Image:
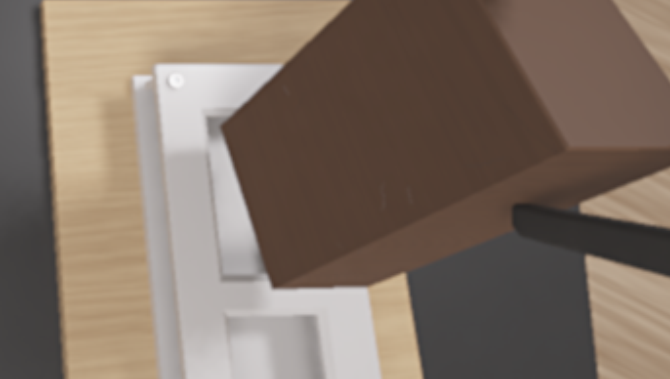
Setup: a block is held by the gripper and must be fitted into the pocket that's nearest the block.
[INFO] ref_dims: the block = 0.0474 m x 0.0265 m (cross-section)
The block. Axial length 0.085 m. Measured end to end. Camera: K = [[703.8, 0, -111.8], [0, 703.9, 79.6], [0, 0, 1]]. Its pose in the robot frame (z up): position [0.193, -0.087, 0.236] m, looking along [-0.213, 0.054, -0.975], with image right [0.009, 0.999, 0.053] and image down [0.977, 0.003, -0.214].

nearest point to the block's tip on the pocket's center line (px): [299, 188]
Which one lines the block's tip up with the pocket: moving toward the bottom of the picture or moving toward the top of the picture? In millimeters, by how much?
4 mm up
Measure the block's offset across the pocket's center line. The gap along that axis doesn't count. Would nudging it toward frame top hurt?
No
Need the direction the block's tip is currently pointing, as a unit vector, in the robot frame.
[0.32, -0.03, -0.95]
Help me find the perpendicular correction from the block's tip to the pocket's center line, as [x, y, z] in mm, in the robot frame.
[-4.0, 3.7, 0.0]
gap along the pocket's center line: 19 mm
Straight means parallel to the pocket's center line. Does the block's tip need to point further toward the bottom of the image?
No
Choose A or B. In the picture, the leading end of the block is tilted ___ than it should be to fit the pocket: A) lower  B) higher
A
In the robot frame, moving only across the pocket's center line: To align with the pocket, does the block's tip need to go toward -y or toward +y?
+y
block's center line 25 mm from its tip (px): [345, 166]
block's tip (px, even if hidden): [288, 202]
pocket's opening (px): [260, 192]
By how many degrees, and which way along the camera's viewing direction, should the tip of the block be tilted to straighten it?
3° away from the camera
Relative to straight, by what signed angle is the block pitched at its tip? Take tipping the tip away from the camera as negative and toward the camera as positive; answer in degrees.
+3°
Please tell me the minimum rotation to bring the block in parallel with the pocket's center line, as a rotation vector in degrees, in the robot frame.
[2, 19, 0]
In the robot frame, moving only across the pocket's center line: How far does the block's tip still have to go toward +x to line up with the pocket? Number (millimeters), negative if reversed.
-4
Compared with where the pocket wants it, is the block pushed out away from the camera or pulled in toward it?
Pulled in
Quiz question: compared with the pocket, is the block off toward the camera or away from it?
Toward it
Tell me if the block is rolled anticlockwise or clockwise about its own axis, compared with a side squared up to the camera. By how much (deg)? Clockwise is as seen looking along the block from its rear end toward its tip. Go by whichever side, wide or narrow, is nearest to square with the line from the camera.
27 degrees clockwise
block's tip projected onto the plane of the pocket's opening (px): [250, 205]
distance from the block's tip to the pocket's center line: 5 mm
